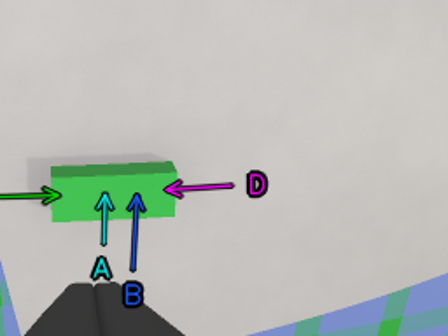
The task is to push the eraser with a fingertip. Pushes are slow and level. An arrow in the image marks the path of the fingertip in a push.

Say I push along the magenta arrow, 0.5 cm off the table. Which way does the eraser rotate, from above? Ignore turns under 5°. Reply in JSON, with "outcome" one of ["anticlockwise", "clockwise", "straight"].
{"outcome": "straight"}
